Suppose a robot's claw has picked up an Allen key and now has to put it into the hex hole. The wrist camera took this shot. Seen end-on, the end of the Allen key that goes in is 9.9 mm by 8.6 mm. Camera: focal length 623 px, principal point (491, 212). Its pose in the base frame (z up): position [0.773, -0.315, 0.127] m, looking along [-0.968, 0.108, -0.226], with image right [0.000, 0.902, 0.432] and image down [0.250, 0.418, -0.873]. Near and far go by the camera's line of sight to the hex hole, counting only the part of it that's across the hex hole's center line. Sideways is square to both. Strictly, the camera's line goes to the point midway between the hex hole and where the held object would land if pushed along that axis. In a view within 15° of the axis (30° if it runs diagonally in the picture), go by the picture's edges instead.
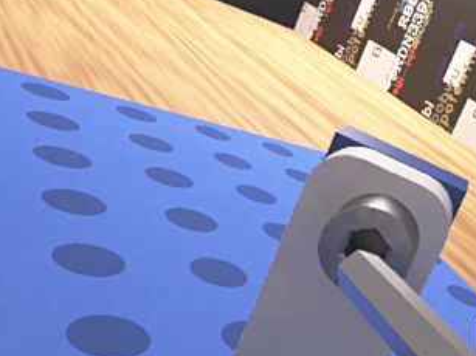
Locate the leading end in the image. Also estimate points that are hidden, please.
(357, 270)

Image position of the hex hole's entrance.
(365, 252)

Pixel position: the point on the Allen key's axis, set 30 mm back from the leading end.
(426, 344)

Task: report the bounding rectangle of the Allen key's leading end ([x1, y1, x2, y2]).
[339, 252, 374, 287]

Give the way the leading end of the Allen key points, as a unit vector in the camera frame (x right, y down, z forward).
[-0.55, -0.34, 0.76]

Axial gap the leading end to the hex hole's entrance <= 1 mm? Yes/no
no

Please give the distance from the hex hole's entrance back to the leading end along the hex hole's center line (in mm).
13 mm

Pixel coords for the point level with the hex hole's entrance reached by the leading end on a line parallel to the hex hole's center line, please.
(369, 250)

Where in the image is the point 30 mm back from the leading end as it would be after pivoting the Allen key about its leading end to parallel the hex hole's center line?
(317, 334)

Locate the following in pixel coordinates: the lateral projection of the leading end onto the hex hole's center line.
(353, 272)

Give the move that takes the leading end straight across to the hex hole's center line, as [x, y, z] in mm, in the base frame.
[0.0, -0.7, -0.8]

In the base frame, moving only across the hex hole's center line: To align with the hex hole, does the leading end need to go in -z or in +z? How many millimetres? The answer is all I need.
-z, 1 mm

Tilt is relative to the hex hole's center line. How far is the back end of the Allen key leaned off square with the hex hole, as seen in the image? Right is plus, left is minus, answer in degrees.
32.7°

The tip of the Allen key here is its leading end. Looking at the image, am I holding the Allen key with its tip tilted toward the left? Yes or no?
Yes

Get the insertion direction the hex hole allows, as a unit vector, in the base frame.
[-1.00, 0.00, 0.00]

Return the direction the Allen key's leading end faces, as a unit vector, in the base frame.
[-0.82, -0.56, -0.11]
